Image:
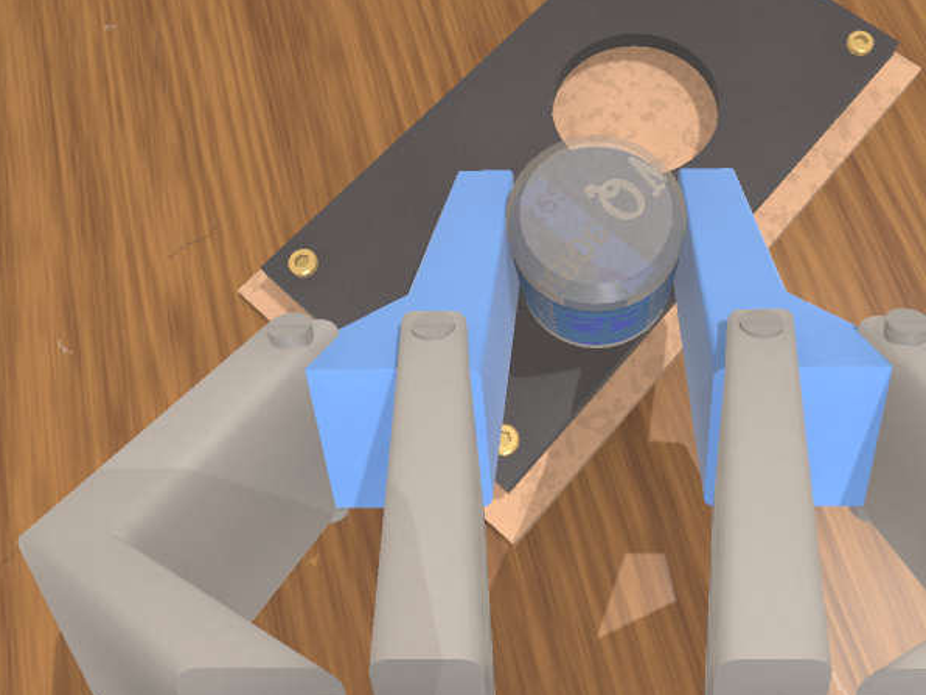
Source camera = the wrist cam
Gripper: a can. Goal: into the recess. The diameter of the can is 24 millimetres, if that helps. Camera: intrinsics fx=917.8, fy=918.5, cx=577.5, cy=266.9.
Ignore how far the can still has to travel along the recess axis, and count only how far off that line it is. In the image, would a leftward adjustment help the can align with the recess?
No

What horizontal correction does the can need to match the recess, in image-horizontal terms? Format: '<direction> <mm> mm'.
right 5.6 mm

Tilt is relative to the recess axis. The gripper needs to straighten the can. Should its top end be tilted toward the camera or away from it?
away

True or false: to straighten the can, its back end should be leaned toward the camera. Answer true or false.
false

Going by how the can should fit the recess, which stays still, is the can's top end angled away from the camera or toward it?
The top end is angled 5 degrees toward the camera.

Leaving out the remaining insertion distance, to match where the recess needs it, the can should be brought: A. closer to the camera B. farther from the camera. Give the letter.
B

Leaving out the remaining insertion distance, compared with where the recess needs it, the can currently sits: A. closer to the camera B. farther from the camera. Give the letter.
A

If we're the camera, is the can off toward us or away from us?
toward us
